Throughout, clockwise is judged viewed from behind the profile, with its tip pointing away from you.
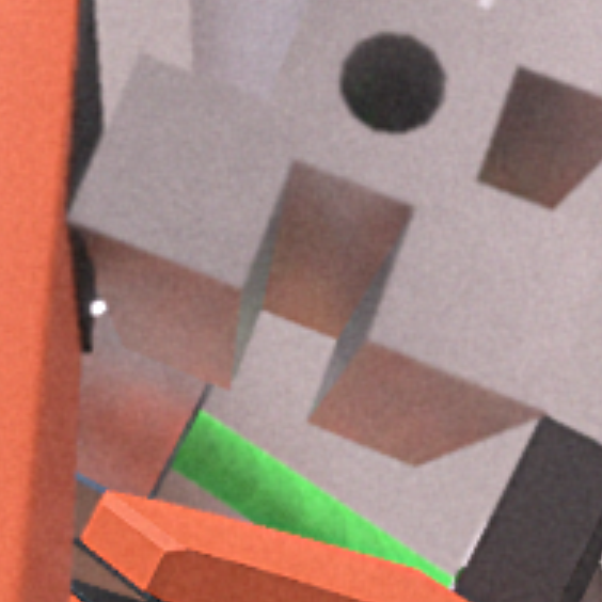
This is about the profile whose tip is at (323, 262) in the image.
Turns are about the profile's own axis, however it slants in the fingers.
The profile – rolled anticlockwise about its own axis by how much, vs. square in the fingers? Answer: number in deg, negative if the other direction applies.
-22
